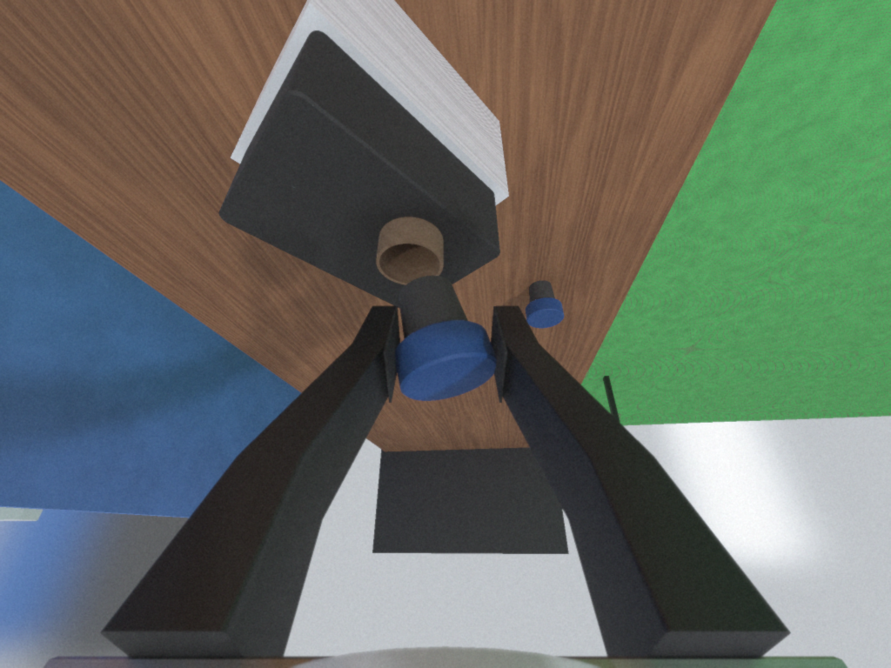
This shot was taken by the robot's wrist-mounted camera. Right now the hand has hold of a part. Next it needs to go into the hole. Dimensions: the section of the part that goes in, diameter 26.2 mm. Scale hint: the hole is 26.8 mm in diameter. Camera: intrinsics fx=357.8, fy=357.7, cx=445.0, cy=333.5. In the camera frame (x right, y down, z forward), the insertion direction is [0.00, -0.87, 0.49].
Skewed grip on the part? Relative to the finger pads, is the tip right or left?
Left
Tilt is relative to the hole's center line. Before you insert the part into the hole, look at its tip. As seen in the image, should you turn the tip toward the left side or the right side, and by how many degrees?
The right side, 14 degrees
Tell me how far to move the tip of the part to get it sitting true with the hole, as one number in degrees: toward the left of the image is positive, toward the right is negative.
-14°
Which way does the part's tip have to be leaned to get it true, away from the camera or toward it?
Toward
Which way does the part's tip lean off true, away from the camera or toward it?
Away
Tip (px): (425, 294)
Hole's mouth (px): (409, 265)
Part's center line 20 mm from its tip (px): (437, 334)
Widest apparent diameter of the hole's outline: 61 px
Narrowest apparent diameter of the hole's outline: 40 px
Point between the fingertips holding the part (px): (445, 329)
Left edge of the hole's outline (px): (379, 263)
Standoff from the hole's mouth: 16.5 mm
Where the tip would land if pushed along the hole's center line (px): (426, 263)
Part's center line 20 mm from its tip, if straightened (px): (424, 335)
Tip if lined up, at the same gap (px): (408, 295)
